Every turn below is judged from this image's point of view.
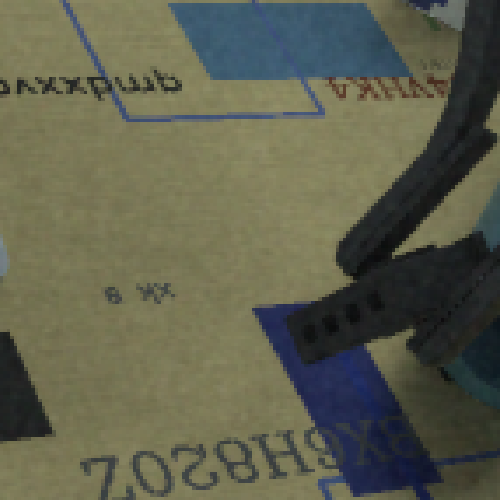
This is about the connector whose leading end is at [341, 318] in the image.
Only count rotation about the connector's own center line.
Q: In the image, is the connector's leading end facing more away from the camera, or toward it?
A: toward

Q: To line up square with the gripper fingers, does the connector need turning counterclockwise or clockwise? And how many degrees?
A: counterclockwise, 27°

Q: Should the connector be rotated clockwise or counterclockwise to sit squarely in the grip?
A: counterclockwise
